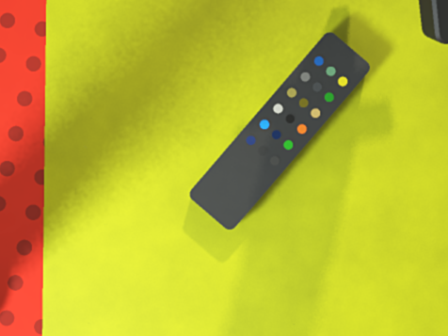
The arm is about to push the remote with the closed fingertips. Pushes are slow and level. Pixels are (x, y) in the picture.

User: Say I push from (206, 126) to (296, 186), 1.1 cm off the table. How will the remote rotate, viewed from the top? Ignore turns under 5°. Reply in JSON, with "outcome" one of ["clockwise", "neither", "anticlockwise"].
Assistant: {"outcome": "anticlockwise"}
